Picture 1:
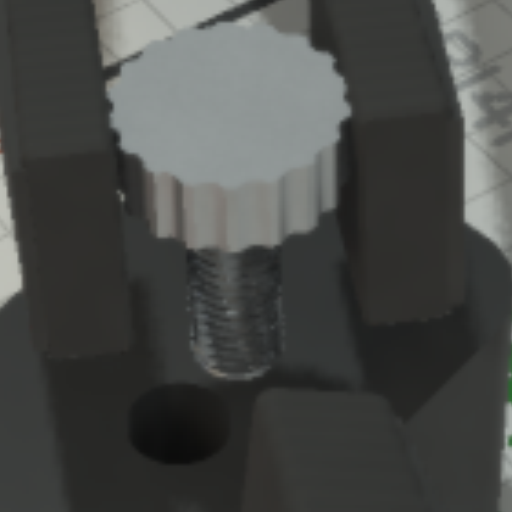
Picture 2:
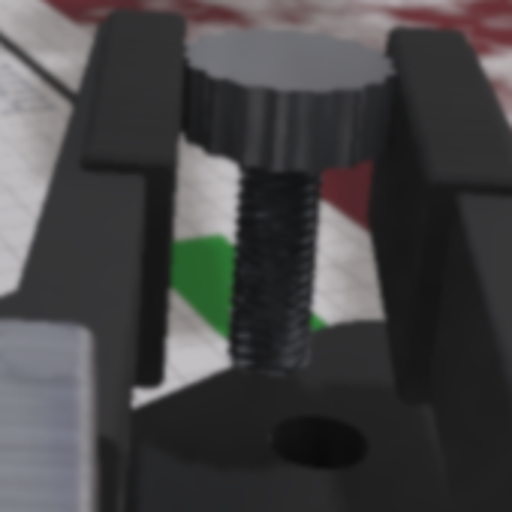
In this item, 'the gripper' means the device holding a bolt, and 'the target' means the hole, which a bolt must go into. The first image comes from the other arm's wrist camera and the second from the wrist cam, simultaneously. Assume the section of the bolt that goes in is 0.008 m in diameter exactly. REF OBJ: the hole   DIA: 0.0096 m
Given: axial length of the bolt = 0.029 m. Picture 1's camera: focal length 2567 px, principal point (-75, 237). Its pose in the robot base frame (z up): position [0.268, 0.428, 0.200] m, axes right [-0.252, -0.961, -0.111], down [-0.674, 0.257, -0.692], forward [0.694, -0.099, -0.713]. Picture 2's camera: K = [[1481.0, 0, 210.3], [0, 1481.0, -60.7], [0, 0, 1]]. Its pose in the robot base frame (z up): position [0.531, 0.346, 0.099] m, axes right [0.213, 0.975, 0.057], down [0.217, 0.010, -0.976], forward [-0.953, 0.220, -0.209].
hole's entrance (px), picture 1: (179, 423)
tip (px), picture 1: (236, 347)
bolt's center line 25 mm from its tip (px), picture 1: (229, 140)
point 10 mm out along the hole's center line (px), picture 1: (174, 349)
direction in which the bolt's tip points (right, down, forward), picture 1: [0.11, 0.69, 0.71]
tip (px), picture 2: (267, 358)
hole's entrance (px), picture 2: (318, 441)
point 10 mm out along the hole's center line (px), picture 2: (326, 345)
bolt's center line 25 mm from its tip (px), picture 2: (285, 102)
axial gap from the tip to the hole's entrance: 8.7 mm
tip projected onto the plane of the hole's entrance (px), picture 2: (261, 442)
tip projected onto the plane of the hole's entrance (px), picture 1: (239, 412)
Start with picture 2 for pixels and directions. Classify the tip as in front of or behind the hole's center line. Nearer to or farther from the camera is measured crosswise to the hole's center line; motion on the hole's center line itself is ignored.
in front
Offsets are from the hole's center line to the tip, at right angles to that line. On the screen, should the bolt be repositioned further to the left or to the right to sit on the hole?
It should be repositioned further to the right.
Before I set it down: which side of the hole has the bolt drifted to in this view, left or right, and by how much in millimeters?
Left, 5.4 millimeters
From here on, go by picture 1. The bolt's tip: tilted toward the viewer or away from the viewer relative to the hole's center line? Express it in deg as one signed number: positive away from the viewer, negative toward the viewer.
0
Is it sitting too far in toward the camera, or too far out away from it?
Too far out away from it
